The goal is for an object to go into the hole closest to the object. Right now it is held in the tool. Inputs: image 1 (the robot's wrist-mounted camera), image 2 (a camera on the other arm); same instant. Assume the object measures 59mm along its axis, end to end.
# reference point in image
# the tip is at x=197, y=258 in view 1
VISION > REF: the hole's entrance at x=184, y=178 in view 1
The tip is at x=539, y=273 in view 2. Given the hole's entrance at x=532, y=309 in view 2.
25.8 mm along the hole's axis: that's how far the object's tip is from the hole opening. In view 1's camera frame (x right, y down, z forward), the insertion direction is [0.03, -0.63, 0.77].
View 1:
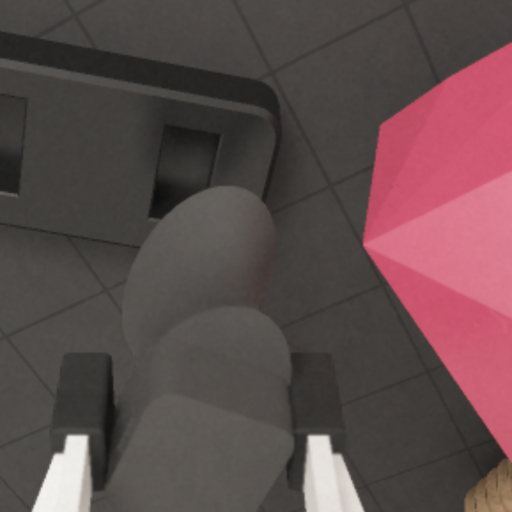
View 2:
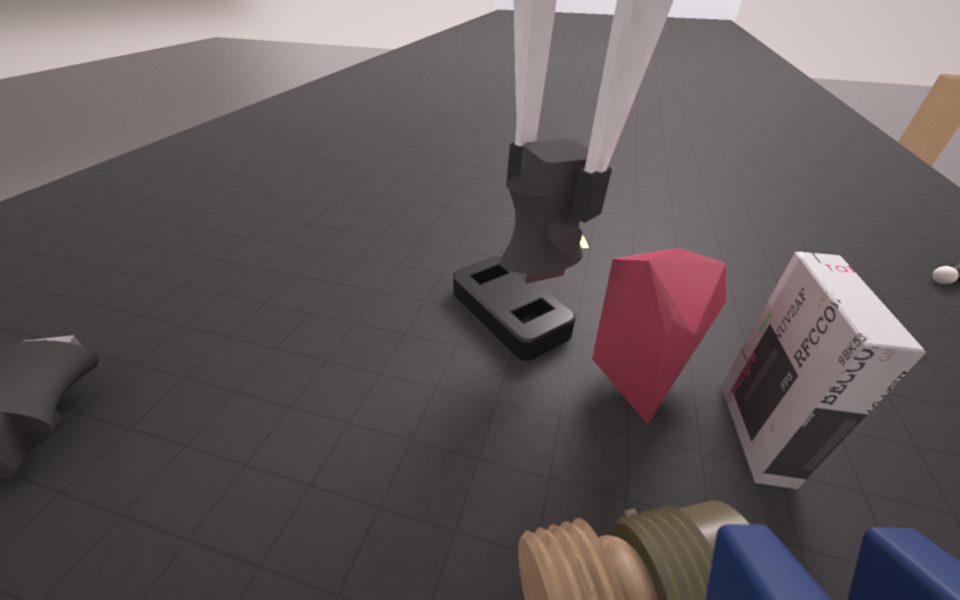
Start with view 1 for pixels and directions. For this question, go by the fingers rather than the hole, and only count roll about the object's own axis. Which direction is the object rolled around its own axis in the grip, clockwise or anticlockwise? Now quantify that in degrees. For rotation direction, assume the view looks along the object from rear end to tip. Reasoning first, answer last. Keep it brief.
Across its tip, its midline runs from x=172, y=249 to x=221, y=267
Square in the fingers, that would run from x=170, y=258 to x=223, y=258
So it's rolled about 23° clockwise
=> 23 degrees clockwise
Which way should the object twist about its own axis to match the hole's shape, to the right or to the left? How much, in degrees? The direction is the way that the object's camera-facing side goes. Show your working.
Across its tip, its midline runs from x=172, y=249 to x=221, y=267
Matched to the hole, that would run from x=171, y=253 to x=223, y=262
So it's rolled about 12° to the right
=> 12 degrees left
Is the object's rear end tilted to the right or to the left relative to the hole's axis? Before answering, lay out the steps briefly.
Tip at x=197, y=258
50 mm back along its center line: x=197, y=431
If it were straight, that would be at x=188, y=436
The difference has a component of 8.9 px to the right
At about 6.75 px/mm, that's 8.9 / 6.75 = 1.3 mm
Its rear end leans asin(1.3 / 50) = 1° that way, so its tip points to the left
=> Right
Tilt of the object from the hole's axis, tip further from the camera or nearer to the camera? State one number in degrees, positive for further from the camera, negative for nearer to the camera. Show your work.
If it were straight, the object would be seen about 32° from end-on
It's seen about 31° from end-on
Its rear end leans 32 - 31 = 1° nearer to the camera, so its tip points further from the camera
=> 1
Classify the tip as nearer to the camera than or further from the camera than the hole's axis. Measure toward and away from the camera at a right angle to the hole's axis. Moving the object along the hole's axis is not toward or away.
Further
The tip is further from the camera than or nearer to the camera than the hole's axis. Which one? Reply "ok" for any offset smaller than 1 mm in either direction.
Further
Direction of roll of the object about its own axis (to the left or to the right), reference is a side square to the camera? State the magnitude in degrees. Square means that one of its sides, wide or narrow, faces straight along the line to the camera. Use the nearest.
23 degrees right
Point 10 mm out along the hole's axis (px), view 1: x=182, y=202
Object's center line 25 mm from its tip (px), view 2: x=547, y=227
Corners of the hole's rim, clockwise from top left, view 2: x=510, y=311, x=541, y=297, x=555, y=308, x=523, y=323
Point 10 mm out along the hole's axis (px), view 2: x=534, y=294
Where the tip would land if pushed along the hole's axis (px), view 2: x=534, y=315
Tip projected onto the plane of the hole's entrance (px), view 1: x=200, y=190
